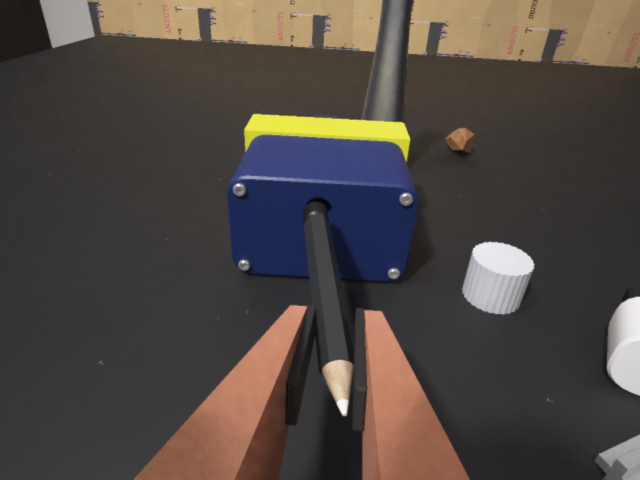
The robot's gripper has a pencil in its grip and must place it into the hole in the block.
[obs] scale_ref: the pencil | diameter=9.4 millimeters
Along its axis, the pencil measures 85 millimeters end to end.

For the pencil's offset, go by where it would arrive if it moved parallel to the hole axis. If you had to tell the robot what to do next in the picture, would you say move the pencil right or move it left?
I'd say move it right.

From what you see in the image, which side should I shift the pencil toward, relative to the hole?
The right

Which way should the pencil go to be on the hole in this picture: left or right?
right

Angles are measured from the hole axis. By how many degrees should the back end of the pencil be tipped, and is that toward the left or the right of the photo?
8°, toward the left.

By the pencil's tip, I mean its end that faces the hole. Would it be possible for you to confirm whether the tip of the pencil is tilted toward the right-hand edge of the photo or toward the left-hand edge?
It is tilted toward the left-hand edge.

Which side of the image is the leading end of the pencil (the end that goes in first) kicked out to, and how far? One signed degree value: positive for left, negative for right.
8°

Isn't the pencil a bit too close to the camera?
Yes

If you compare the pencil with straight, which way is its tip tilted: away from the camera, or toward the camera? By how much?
Toward the camera, 2 degrees
